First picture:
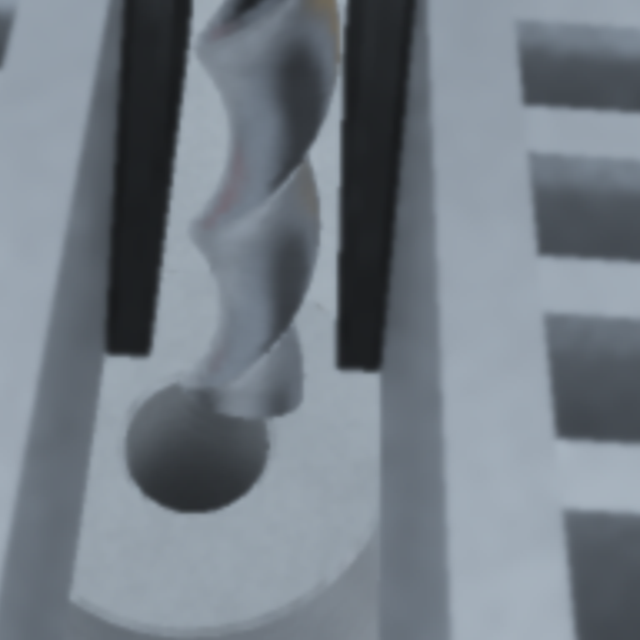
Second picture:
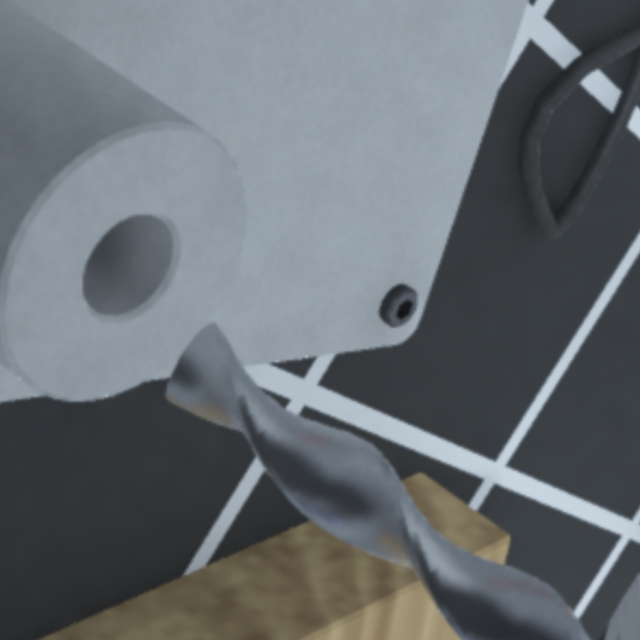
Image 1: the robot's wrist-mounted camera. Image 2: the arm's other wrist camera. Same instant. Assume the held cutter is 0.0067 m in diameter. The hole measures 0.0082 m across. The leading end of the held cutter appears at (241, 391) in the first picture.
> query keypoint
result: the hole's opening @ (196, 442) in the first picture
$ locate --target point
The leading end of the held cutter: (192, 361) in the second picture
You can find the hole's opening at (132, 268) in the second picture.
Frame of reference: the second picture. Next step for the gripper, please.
Tilt the held cutter's rear end 2.8 degrees toward the top of the picture, pivoting on its leading end. Move the held cutter 2.9 mm toward the top of the picture. Then guide it straight in.
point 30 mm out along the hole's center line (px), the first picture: (175, 178)
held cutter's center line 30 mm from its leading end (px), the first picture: (262, 101)
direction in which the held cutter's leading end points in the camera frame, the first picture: [-0.08, 0.61, 0.78]
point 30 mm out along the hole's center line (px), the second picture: (433, 481)
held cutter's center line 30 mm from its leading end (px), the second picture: (495, 606)
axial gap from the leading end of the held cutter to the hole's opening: 8.8 mm
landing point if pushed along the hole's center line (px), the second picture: (108, 301)
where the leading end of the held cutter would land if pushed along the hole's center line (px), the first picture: (244, 460)
